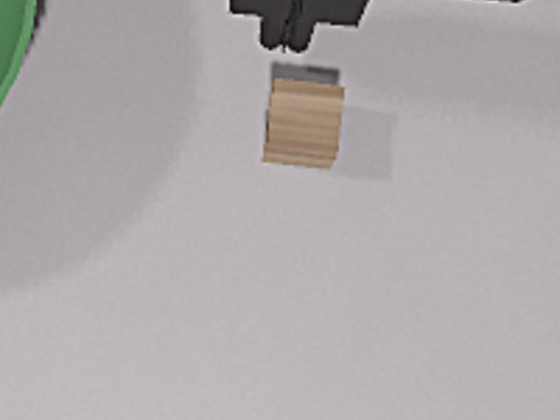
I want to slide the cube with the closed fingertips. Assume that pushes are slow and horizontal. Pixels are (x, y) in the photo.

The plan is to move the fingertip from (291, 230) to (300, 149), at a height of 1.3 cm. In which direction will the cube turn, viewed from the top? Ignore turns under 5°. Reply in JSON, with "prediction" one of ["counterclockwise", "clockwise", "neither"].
{"prediction": "neither"}
